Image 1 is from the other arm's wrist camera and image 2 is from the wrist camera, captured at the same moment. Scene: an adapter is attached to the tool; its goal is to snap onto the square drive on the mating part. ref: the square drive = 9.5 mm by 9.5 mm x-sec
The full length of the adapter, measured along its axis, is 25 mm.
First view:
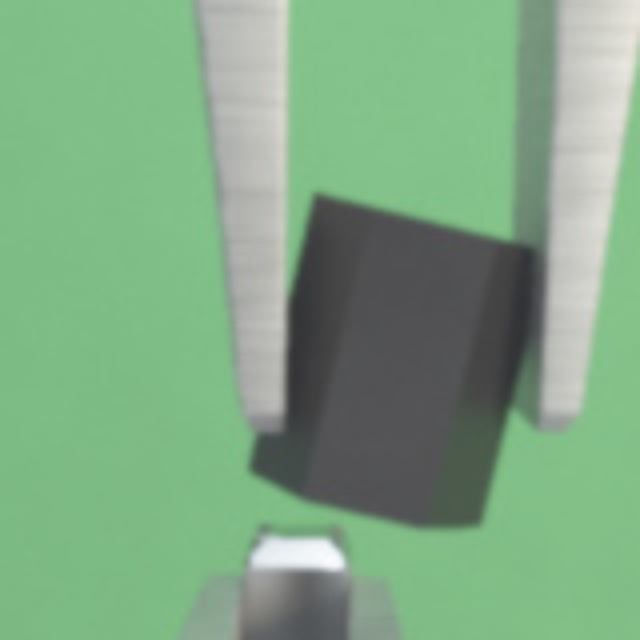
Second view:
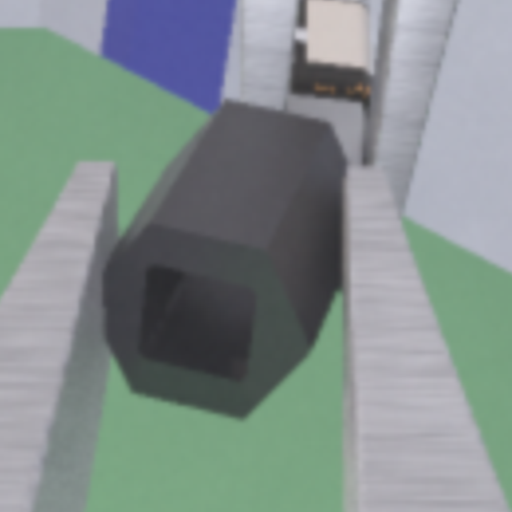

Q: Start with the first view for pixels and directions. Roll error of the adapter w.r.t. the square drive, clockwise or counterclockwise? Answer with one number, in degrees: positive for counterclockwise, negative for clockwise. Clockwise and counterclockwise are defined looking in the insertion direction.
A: 0
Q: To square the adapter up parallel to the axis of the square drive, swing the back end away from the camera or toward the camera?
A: Toward
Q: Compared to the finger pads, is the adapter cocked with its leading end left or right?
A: Left
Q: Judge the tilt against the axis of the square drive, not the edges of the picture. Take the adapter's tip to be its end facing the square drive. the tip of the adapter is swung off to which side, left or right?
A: left
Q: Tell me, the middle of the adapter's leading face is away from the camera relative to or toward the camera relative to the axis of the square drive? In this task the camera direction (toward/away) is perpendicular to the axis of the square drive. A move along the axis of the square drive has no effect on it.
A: Toward
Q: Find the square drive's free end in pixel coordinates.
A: (299, 532)
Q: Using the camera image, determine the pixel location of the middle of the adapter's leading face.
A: (364, 501)
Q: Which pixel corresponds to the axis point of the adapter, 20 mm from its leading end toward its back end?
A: (420, 273)
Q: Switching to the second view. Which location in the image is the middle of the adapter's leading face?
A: (268, 189)
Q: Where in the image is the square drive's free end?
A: (316, 257)
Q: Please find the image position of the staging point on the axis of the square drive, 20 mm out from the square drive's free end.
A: (315, 360)
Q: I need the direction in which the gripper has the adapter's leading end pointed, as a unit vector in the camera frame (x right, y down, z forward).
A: [0.21, -0.43, 0.88]
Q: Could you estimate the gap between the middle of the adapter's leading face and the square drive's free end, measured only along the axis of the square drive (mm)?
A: 5 mm
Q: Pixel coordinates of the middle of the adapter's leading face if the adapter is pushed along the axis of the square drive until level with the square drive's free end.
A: (269, 166)
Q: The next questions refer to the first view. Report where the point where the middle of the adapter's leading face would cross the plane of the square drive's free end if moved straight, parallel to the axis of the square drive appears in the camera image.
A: (363, 558)
